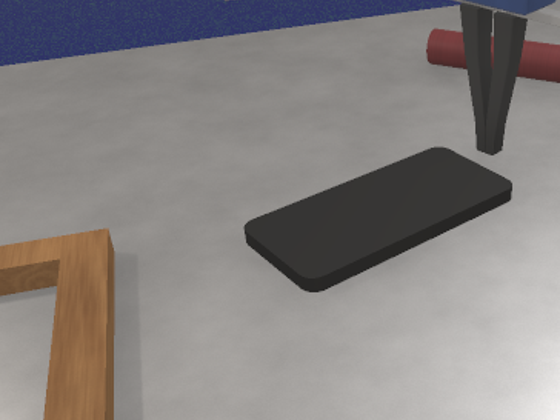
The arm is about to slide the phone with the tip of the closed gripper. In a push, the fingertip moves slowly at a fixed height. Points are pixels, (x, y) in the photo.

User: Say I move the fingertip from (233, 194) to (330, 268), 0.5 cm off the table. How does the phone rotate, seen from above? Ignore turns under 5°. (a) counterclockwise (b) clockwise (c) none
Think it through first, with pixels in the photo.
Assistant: In the photo, it goes mostly right.
The center of mass is at (383, 210).
The push's line passes below the center of mass.
Pushing right, below the center of mass, turns it counterclockwise.
Answer: a
